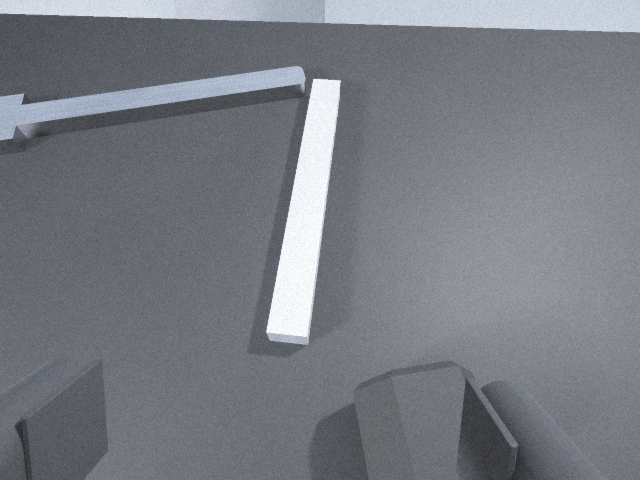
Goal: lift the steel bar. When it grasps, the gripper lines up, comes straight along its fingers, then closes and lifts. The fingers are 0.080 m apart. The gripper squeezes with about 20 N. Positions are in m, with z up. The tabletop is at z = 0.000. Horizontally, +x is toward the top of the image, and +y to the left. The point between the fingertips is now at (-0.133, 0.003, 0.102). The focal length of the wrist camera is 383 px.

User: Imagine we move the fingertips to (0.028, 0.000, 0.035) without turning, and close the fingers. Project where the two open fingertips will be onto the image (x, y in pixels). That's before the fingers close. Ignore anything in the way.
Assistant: (244, 126) and (379, 130)

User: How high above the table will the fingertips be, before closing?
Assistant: 0.035 m

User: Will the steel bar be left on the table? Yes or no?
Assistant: Yes
